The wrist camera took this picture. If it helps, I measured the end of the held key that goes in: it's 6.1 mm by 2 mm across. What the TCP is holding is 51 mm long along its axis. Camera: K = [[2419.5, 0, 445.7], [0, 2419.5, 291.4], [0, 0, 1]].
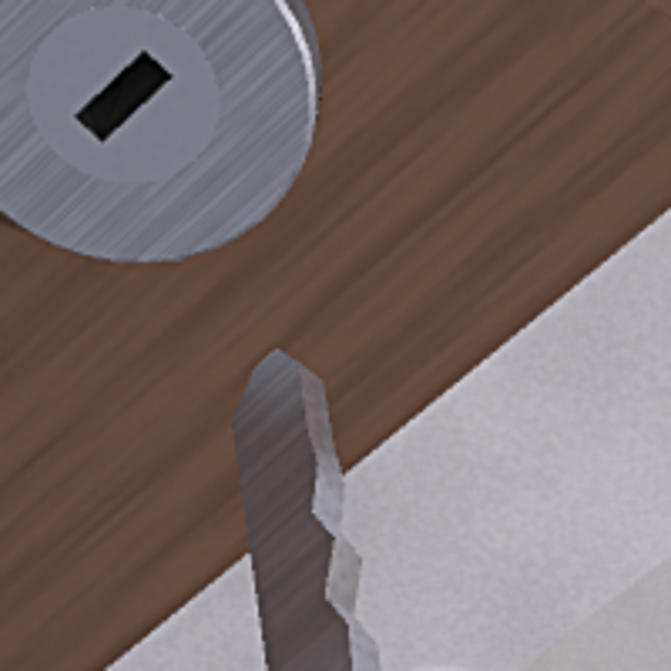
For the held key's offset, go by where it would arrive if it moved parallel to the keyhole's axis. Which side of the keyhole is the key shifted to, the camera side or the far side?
The far side, 3 mm.
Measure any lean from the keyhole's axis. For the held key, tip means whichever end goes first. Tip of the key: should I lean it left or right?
Right.
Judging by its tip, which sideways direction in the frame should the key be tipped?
Right
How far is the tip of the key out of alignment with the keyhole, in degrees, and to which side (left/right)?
11 degrees, left
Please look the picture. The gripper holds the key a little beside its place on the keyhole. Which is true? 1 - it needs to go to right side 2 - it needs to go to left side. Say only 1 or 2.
2
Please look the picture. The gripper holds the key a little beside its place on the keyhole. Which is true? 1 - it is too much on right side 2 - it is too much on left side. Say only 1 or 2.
1
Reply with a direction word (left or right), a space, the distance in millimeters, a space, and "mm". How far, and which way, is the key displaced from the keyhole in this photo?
right 13 mm
